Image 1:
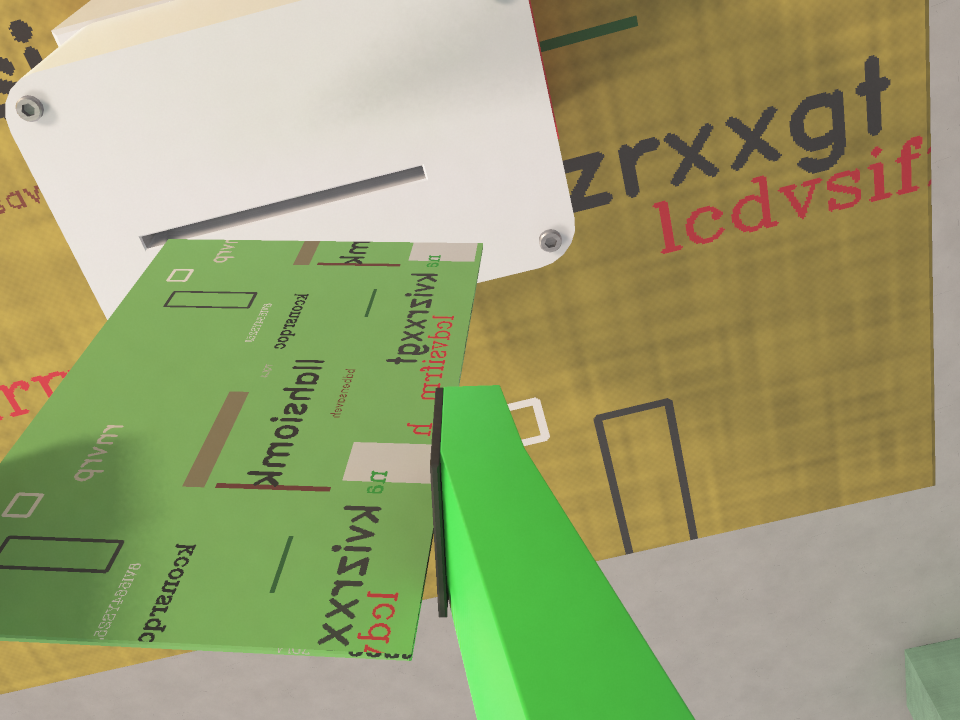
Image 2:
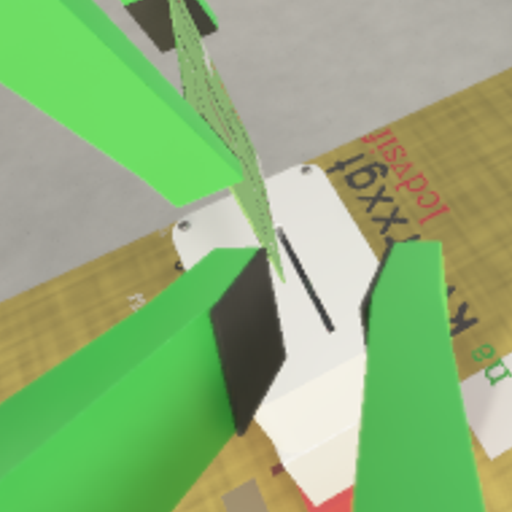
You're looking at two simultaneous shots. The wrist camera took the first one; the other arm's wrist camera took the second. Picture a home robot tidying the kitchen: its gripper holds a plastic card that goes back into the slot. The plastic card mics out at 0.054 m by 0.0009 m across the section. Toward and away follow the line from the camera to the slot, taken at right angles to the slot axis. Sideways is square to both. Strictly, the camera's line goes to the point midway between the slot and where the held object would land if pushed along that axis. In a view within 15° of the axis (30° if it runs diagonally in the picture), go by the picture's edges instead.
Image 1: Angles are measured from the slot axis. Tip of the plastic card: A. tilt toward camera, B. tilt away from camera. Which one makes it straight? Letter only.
B
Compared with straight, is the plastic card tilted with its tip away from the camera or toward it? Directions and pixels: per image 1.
It's tilted with its tip toward the camera.
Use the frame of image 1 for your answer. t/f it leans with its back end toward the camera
false
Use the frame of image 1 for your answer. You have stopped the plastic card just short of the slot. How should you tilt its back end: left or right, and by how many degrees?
Right, 6.5°
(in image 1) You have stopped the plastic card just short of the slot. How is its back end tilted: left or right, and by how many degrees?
Left, 6.5°
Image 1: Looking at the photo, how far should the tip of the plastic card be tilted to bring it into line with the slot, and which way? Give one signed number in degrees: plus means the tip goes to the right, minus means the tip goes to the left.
-6.5°
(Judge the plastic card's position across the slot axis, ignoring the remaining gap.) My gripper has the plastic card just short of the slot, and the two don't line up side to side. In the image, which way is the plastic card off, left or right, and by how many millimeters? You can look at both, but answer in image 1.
Right, 8.6 mm
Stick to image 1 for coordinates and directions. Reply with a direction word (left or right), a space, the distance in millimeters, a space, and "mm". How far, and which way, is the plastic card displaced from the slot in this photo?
right 8.6 mm
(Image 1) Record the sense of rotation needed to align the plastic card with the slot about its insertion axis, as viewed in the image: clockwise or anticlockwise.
anticlockwise
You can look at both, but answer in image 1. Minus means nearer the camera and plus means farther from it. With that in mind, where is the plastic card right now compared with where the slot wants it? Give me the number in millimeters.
-5.9 mm
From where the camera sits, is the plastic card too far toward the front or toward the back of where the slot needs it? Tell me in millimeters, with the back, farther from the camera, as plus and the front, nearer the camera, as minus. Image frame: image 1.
-5.9 mm
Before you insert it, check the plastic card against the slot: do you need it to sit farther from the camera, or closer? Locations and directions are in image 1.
Farther
